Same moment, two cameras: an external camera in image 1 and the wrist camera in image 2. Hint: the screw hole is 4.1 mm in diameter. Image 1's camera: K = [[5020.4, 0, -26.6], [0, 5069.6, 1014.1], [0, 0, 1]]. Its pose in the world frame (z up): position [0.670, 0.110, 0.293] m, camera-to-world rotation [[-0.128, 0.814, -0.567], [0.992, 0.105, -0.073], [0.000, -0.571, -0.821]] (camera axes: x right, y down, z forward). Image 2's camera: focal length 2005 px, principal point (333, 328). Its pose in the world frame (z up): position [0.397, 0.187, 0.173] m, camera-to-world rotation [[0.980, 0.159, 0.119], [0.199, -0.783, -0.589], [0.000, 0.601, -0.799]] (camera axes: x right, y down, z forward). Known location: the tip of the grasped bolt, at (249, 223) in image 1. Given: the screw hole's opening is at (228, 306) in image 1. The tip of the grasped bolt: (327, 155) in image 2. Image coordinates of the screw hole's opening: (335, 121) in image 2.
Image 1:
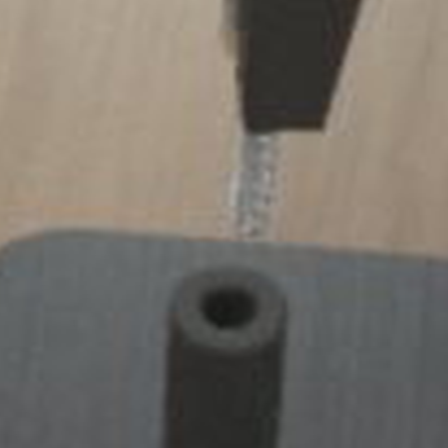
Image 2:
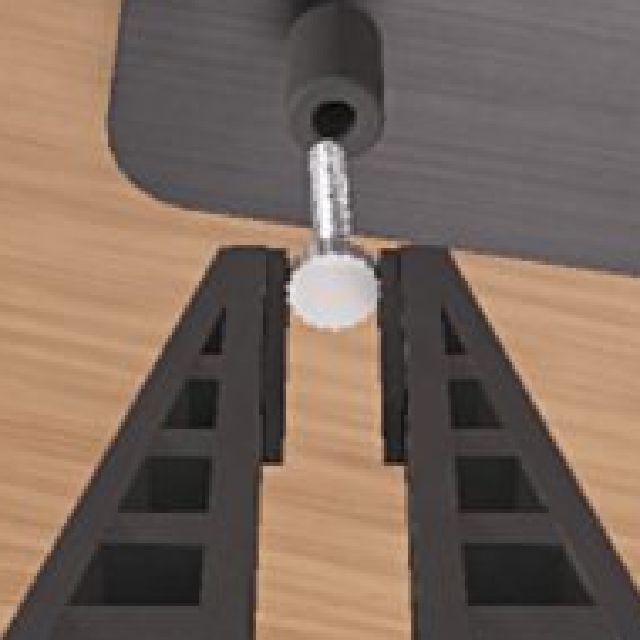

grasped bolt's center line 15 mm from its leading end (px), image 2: (331, 250)
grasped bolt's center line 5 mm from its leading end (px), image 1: (255, 175)
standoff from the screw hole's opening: 7.9 mm
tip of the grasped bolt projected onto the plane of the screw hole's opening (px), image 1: (245, 298)
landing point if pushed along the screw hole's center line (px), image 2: (327, 109)
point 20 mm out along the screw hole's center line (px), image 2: (335, 247)
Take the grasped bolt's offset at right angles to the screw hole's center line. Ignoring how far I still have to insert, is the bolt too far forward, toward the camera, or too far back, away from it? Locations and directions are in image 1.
It's too far back.
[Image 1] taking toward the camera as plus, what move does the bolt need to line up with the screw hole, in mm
+0.9 mm
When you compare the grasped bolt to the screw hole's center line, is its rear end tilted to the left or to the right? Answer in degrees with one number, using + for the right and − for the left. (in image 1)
2
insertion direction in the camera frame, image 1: [0.00, 0.57, 0.82]
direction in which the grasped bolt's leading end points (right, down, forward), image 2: [-0.03, -0.57, 0.82]
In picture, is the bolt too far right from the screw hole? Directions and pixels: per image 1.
Yes
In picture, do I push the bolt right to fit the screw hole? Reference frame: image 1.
No
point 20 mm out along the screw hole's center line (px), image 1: (240, 110)
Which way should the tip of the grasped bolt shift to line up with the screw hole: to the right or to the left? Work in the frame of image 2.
right
